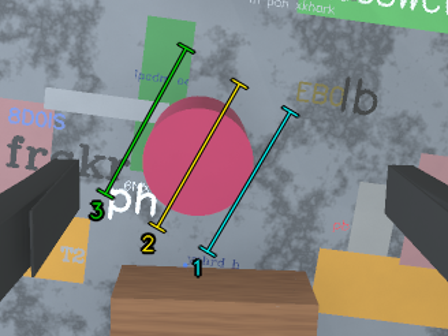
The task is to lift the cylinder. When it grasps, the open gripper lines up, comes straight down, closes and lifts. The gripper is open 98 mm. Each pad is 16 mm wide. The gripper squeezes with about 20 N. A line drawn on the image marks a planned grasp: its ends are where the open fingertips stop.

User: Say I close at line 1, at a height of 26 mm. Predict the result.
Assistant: It slips out as the fingers close.
